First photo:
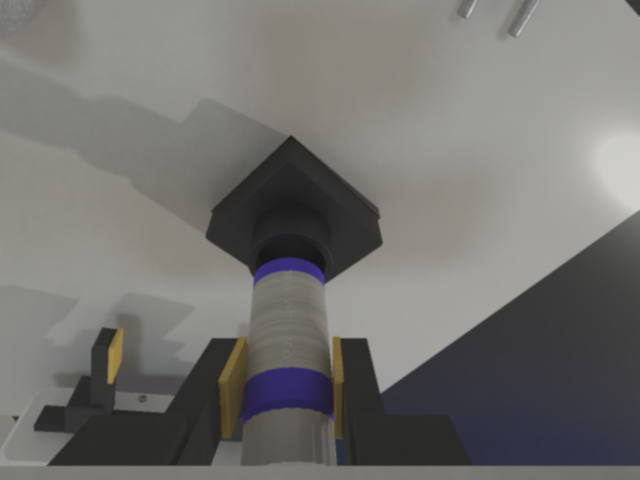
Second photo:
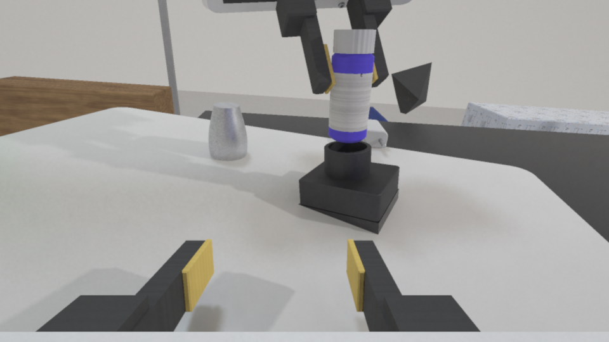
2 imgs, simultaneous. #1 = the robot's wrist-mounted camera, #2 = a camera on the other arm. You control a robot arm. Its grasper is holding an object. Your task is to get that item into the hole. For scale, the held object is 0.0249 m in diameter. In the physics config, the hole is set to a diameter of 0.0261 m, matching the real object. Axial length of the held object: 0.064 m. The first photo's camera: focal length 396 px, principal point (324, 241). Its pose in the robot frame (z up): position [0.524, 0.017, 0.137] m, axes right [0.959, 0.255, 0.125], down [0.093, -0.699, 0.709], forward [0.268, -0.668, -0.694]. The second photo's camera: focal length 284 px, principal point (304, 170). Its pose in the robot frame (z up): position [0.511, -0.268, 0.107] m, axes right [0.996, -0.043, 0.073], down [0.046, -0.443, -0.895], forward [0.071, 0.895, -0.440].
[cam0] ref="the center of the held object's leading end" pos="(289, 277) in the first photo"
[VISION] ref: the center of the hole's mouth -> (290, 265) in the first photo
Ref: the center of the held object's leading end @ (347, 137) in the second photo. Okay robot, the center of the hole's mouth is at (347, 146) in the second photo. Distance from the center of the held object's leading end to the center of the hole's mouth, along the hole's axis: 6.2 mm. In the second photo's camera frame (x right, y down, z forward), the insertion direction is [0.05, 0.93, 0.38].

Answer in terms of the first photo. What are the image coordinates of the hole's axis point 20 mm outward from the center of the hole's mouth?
(288, 307)
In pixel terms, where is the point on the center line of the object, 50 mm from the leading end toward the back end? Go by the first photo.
(288, 419)
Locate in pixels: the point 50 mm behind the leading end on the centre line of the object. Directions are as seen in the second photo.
(352, 56)
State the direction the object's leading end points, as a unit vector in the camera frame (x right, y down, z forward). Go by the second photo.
[0.00, 0.90, 0.43]
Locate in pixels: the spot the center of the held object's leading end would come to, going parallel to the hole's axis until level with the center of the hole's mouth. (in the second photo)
(346, 146)
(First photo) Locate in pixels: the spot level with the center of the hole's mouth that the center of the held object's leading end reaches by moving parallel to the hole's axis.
(289, 266)
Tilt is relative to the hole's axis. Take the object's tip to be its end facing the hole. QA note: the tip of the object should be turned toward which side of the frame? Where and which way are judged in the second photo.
Right
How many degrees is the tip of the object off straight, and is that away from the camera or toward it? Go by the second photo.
3°, away from the camera
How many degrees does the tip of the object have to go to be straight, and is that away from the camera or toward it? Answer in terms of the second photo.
3°, toward the camera
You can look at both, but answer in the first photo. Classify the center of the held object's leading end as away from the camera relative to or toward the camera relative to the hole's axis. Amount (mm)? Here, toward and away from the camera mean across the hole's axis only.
0.0 mm
